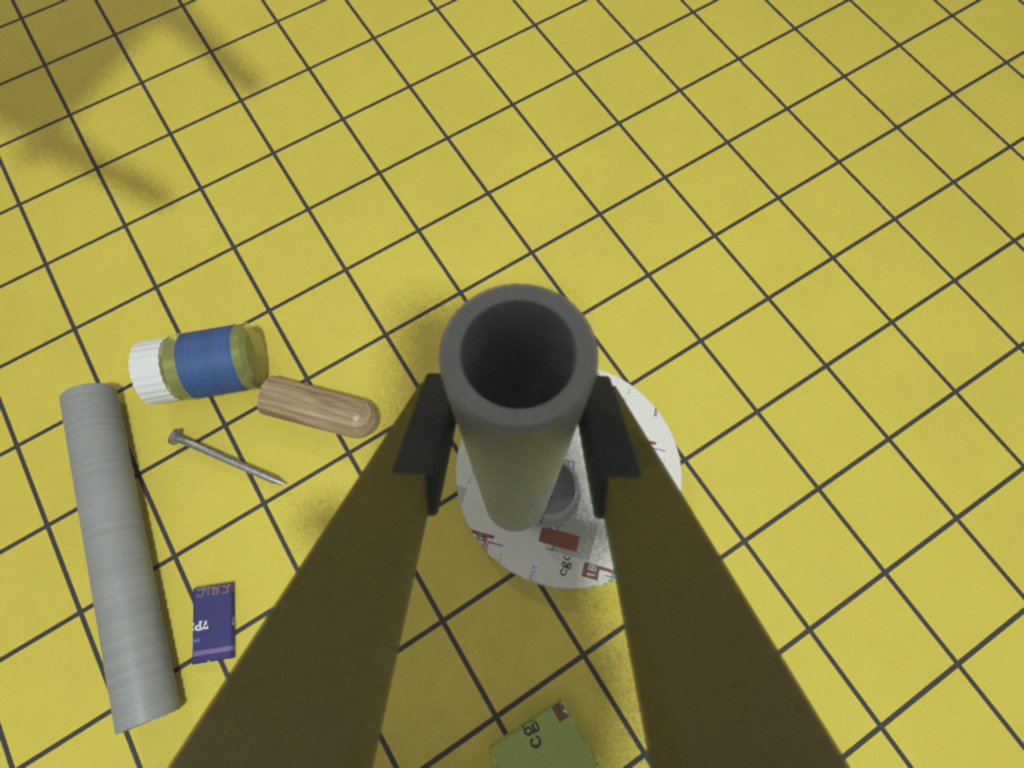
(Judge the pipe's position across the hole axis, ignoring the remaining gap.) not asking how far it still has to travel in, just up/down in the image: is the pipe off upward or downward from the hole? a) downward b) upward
a
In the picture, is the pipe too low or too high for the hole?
It's too low in the picture.
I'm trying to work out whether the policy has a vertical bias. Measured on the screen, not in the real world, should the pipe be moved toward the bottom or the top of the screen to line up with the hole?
Top
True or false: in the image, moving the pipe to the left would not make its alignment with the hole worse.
False
